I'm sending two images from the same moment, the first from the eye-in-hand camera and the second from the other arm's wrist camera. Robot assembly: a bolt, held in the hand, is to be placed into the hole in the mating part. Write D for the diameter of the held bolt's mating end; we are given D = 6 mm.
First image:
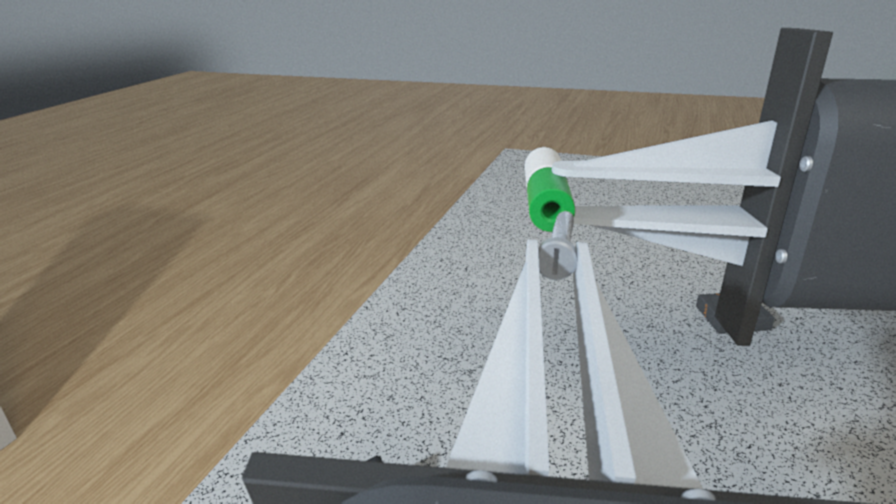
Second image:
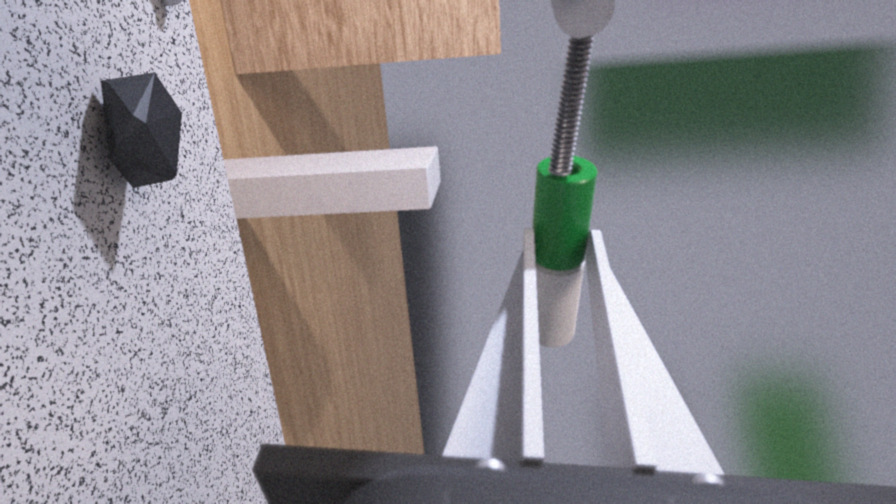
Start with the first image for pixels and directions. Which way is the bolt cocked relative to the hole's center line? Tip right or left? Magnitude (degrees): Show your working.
Tip at (565, 219)
30 mm back along its center line: (559, 246)
If it were straight, that would be at (574, 255)
The difference has a component of 12.9 px left
At about 3.47 px/mm, that's 12.9 / 3.47 = 3.7 mm
Its rear end leans asin(3.7 / 30) = 7° that way, so its tip points right
So: 7 degrees right
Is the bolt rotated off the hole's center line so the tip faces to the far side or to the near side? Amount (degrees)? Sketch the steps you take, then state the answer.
Tip at (565, 219)
30 mm back along its center line: (559, 246)
If it were straight, that would be at (574, 255)
The difference has a component of 11.0 px to the near side
At about 3.11 px/mm, that's 11.0 / 3.11 = 3.5 mm
Its rear end leans asin(3.5 / 30) = 7° that way, so its tip points to the far side
So: 7 degrees to the far side
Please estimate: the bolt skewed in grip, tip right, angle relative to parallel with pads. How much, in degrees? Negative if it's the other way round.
9
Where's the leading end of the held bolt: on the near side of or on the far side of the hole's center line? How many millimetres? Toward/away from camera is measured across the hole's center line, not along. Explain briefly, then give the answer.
The first image: tip at (565, 219), hole at (552, 211)
The second image: tip at (559, 172), hole at (566, 167)
Let g be the gap along the axis, d the offset away from the first image's camera, and s the offset to the right in the first image
s ≈ 3.7 mm
In the first image it looks 3.7 mm out along the axis: 0.34 g + 0.94 d - 0.03 s = 3.7
In the second image it looks -1.2 mm out along the axis: 0.88 g - 0.18 d - 0.43 s = -1.2
Solving: g = 1.2 mm, d = 3.6 mm
So: 3.6 mm to the far side
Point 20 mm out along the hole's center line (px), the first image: (556, 232)
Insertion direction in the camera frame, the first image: [0.10, -0.40, 0.91]
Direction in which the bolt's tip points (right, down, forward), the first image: [0.25, -0.32, 0.92]
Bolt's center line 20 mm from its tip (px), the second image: (572, 93)
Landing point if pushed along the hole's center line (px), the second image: (558, 176)
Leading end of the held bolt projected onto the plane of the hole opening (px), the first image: (565, 218)
